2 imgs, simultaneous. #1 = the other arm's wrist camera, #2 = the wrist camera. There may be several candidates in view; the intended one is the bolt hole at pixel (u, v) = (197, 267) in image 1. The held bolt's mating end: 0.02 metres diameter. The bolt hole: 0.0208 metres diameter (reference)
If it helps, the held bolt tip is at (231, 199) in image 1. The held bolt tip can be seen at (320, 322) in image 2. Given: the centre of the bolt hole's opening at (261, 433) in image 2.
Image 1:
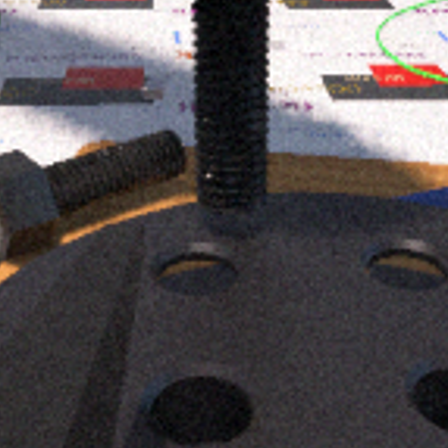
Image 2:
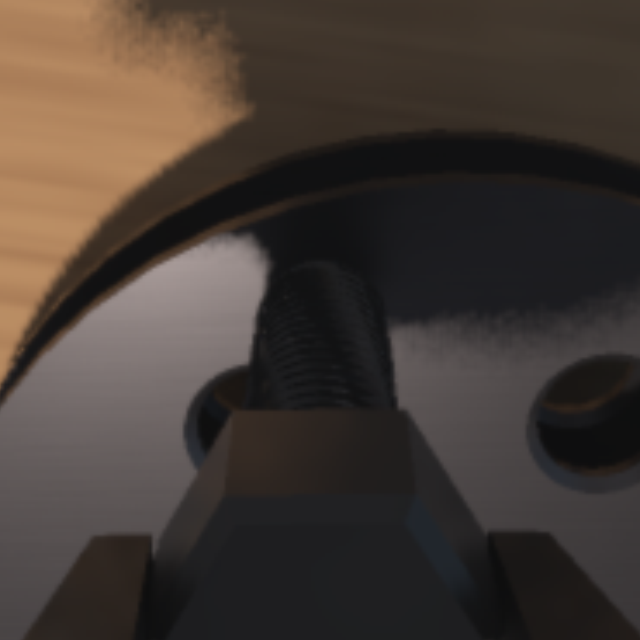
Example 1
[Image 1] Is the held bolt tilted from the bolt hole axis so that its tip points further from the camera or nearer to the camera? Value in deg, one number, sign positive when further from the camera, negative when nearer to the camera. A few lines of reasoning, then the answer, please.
If it were straight, the held bolt would be seen about 61° from end-on
It's seen about 61° from end-on
Its rear end leans 61 - 61 = 0°
Answer: 0

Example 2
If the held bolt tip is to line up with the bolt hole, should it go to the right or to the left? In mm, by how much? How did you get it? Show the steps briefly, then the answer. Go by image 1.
Tip at (231, 199), bolt hole at (197, 267)
Gap along the axis ≈ 7.7 mm
Pushed straight in, it lands at (231, 223)
Its miss has a component of 33.3 px to the right
Scale that way ≈ 3.76 px/mm
Offset = 33.3 / 3.76 = 8.9 mm
Answer: 8.9 mm left

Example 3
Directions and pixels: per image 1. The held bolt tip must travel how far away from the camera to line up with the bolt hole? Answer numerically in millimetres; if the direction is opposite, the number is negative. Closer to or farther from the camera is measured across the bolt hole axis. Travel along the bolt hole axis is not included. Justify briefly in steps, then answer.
Image 1: tip at (231, 199), bolt hole at (197, 267)
Image 2: tip at (320, 322), bolt hole at (261, 433)
Let g be the gap along the axis, d the offset away from image 1's camera, and s the offset to the right in image 1
s ≈ 8.8 mm
In image 1 it looks 18.7 mm out along the axis: 0.83 g + 0.55 d - 0.01 s = 18.7
In image 2 it looks -16.6 mm out along the axis: 0.46 g - 0.89 d - 0.02 s = -16.6
Solving: g = 7.8 mm, d = 22.5 mm
Answer: -22.5

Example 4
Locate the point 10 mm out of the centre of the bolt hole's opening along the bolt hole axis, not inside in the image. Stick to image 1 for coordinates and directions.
(197, 234)

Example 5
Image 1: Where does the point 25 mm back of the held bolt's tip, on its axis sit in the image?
(231, 115)

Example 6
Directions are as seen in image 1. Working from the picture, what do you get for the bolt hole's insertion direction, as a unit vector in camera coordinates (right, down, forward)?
[-0.03, 0.89, 0.46]

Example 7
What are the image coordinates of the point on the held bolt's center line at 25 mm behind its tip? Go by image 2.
(321, 396)

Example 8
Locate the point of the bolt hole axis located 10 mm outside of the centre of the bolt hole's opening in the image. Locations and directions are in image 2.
(260, 464)

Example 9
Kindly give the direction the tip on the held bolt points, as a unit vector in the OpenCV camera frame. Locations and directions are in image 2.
[0.04, -0.47, 0.88]

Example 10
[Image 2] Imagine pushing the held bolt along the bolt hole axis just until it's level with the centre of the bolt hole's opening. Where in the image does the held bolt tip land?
(319, 302)
